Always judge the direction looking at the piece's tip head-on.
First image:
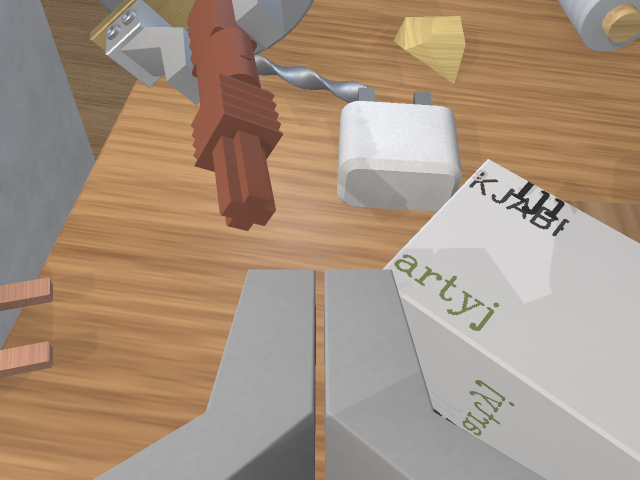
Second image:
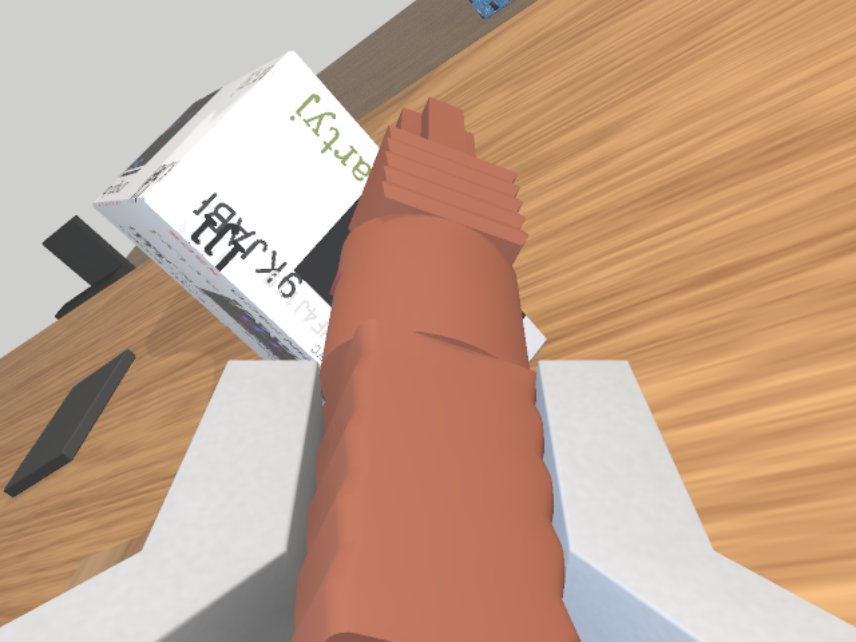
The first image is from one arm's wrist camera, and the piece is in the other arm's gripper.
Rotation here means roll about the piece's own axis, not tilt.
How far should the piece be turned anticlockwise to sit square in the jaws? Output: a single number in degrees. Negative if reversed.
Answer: -22
